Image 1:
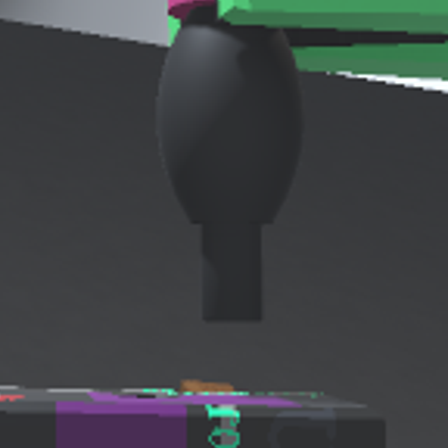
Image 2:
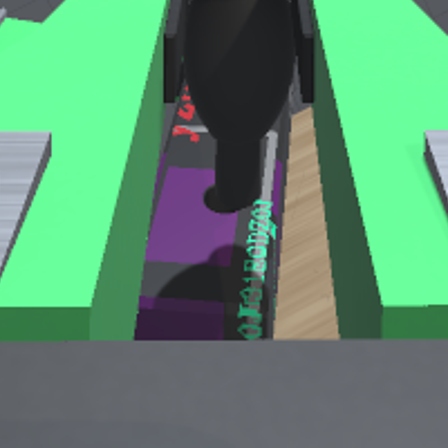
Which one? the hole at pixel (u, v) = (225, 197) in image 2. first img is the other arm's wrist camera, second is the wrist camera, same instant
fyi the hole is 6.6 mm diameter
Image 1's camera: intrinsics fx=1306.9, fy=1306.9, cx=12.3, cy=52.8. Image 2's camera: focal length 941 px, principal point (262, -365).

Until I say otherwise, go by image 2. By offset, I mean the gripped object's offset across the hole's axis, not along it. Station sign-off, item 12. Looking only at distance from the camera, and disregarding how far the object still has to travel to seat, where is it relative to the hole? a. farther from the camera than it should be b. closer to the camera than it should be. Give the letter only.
b

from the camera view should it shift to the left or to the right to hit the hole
to the left

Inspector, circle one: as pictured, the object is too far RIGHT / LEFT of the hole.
Right
